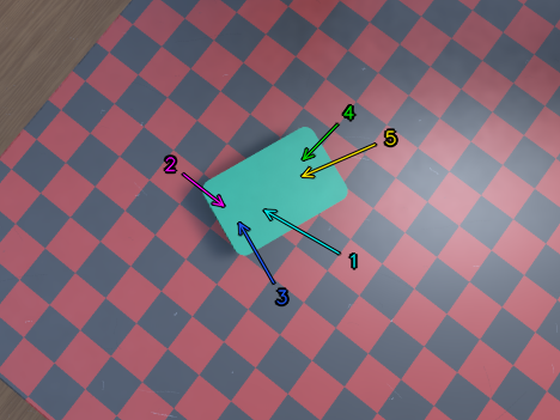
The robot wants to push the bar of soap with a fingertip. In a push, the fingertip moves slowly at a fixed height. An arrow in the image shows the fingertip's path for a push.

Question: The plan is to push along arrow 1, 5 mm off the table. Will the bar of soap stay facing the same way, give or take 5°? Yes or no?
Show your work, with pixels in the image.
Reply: The push goes from [339, 253] to [265, 210].
In the image, it goes mostly left.
The center of mass is at [272, 191].
The push's line passes below the center of mass.
Pushing left, below the center of mass, turns it clockwise.
Answer: No
